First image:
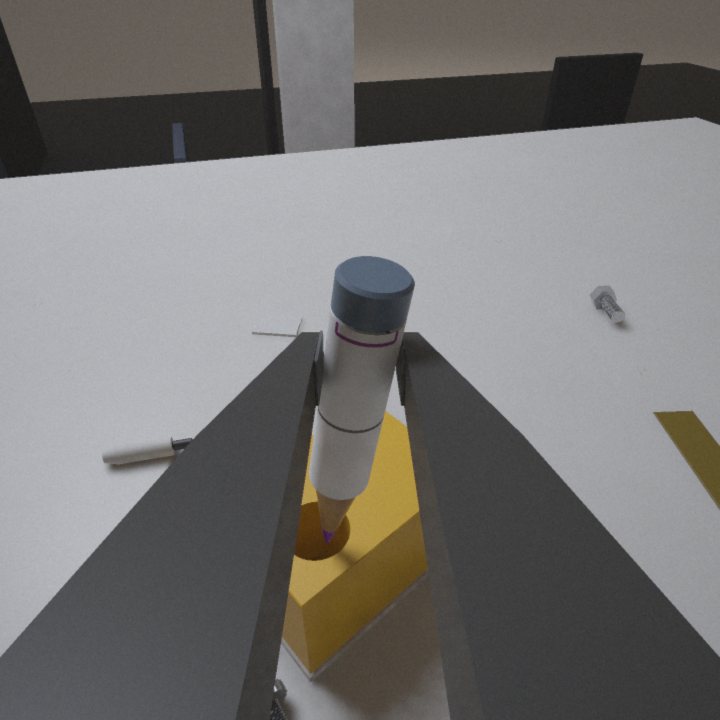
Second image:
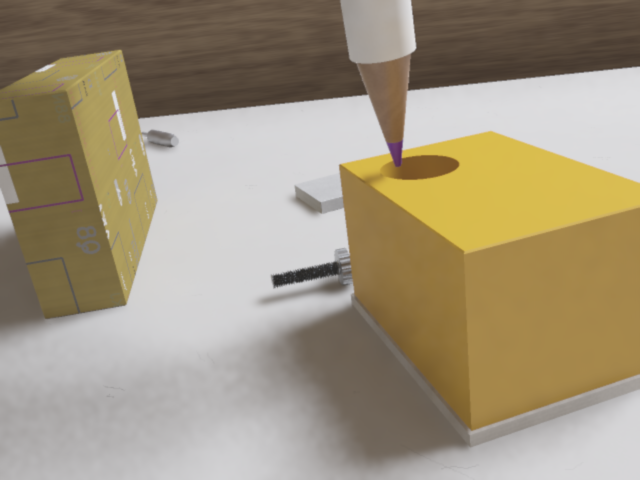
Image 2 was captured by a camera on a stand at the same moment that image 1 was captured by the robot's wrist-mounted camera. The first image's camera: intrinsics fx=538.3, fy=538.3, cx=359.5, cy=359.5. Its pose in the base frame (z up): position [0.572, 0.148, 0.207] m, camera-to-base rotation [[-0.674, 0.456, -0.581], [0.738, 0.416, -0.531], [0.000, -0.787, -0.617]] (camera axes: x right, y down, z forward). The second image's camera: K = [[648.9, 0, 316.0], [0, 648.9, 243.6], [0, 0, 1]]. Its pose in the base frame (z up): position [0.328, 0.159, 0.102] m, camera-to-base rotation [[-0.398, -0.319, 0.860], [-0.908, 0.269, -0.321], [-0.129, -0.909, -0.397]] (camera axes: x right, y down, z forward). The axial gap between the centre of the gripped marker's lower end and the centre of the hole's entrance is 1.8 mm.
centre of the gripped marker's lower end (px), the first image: (327, 540)
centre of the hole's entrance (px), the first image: (316, 529)
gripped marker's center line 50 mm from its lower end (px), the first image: (344, 443)
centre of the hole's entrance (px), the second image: (419, 166)
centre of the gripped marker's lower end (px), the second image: (398, 165)
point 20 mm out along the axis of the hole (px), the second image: (414, 103)
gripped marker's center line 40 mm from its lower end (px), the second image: (380, 36)
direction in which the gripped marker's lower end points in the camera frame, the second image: [0.19, 0.84, 0.51]
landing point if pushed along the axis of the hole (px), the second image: (398, 171)
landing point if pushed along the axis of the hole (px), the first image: (327, 543)
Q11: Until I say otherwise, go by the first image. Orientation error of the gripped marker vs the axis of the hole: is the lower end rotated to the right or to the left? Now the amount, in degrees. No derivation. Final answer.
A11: left, 8.0°
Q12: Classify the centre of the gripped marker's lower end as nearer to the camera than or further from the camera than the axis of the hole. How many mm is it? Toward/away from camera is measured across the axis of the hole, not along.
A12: nearer, 5.9 mm
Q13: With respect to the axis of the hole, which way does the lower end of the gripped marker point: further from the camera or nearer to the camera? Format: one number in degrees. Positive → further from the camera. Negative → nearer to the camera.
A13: 1.1
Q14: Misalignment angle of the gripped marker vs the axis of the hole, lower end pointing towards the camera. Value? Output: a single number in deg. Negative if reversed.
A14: -1.1
